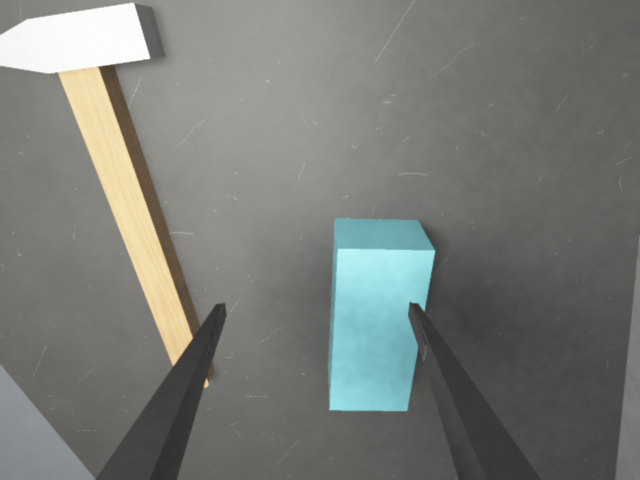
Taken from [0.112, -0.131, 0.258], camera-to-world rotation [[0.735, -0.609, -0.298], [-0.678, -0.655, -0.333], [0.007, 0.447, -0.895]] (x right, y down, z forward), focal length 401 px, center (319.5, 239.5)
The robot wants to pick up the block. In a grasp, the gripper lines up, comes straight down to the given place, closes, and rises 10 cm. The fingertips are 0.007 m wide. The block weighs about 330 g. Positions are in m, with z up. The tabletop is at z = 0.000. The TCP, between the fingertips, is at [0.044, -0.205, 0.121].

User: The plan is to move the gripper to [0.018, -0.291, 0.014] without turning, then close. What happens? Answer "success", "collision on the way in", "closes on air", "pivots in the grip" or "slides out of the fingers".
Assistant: success

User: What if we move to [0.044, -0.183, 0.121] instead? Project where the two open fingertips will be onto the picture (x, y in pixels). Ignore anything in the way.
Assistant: [184, 276] and [375, 275]

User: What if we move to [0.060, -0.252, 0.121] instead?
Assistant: [330, 352] and [501, 351]

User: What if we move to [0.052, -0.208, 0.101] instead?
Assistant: [252, 277] and [417, 276]

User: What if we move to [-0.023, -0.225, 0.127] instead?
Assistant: [163, 421] and [324, 420]

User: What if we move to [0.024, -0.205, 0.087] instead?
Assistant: [214, 289] and [363, 289]

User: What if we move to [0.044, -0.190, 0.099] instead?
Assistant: [210, 260] and [378, 259]

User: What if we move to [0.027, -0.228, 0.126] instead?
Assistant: [239, 367] and [413, 367]

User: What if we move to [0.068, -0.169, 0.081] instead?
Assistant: [220, 180] and [385, 180]
